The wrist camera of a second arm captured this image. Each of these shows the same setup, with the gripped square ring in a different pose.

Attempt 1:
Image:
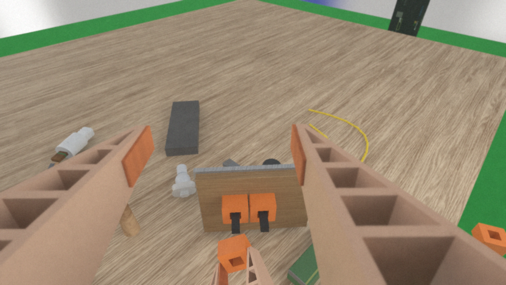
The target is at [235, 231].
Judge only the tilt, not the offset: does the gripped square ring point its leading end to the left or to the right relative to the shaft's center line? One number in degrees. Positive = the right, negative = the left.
0
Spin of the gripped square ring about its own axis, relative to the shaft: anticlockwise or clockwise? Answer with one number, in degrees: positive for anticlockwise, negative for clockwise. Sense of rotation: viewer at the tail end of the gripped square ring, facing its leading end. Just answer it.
19
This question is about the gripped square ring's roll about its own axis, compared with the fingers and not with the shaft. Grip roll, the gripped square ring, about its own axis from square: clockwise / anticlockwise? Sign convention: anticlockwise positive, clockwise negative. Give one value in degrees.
-22
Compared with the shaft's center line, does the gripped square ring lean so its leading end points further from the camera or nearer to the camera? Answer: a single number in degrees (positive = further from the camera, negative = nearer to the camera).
8
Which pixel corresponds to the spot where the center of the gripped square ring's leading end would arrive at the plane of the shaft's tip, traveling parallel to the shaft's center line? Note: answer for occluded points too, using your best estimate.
[235, 232]
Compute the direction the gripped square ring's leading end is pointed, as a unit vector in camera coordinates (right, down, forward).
[-0.07, -0.52, 0.85]

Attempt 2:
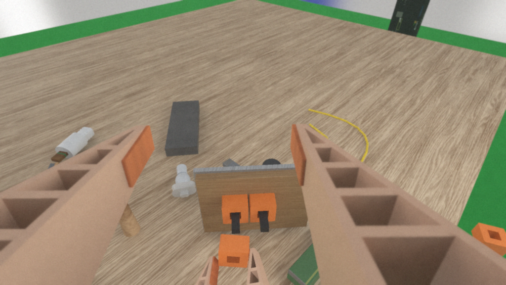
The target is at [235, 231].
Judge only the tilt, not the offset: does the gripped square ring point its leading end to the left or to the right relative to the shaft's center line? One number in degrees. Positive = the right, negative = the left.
6
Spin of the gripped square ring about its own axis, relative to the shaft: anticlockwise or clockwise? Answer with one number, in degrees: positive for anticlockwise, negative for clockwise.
-4
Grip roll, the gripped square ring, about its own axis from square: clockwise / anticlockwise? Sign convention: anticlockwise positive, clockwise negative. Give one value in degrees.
-28
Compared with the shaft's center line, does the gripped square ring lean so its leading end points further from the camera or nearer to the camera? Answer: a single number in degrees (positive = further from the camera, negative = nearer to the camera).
0
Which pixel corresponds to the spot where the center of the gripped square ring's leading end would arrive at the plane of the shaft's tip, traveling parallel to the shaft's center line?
[234, 231]
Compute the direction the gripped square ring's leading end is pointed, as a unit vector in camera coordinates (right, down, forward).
[0.03, -0.64, 0.77]

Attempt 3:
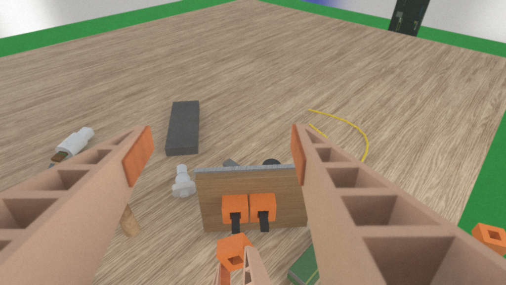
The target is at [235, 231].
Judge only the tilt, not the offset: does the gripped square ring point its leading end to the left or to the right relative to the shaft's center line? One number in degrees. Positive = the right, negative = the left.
3
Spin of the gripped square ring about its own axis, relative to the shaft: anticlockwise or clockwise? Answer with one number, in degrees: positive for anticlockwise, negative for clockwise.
25
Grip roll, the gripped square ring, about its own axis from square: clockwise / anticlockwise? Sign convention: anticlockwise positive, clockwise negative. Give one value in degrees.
-26
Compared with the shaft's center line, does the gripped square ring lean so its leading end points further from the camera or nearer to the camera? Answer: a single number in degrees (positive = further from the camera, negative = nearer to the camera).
6
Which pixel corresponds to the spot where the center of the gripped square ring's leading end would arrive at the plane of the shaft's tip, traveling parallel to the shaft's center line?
[235, 231]
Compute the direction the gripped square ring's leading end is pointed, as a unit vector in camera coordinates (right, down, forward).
[-0.03, -0.56, 0.83]

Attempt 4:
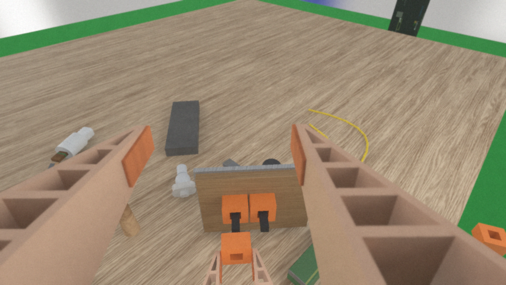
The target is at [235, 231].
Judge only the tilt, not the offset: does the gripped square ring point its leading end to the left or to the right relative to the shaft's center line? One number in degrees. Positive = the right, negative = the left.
0
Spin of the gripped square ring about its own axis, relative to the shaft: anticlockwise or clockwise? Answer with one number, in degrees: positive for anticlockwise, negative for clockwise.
0
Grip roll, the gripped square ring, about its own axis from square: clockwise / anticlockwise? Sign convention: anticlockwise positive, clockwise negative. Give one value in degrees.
0
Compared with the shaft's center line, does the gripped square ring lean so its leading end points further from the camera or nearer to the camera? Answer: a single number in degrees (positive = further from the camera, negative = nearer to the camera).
0
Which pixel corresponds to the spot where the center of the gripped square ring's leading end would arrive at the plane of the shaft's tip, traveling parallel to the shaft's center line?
[235, 231]
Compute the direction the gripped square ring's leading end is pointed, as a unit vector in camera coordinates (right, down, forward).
[-0.07, -0.64, 0.77]

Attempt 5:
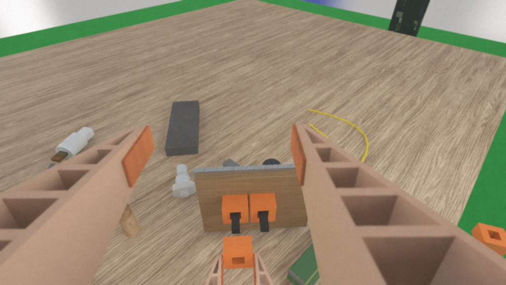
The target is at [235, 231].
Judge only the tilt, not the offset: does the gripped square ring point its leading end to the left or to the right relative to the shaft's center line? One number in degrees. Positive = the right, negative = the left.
1
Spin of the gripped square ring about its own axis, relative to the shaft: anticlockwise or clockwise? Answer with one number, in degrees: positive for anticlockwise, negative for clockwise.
1
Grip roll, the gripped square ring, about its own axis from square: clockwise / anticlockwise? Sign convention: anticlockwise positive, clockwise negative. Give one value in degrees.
2
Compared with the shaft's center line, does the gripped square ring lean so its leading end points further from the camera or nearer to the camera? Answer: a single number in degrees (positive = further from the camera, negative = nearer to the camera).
2
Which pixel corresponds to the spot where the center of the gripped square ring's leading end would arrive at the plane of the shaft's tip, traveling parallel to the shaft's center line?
[237, 233]
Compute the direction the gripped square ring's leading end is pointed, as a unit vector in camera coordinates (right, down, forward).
[-0.06, -0.61, 0.79]

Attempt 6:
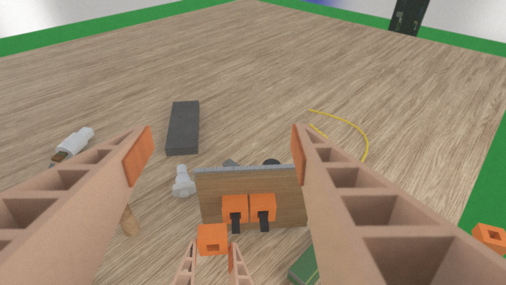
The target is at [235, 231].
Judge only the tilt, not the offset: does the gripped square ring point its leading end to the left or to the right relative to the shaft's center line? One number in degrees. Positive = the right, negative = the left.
-1
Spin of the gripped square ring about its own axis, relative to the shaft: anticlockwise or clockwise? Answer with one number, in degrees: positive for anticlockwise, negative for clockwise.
0
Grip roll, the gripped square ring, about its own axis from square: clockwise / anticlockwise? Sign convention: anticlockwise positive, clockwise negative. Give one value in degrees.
18
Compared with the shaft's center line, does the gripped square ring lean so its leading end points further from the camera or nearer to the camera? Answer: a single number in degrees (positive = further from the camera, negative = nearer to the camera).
0
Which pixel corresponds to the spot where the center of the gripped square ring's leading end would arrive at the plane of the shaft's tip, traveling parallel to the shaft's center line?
[213, 230]
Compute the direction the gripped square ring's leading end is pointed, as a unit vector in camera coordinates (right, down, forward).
[-0.09, -0.64, 0.77]
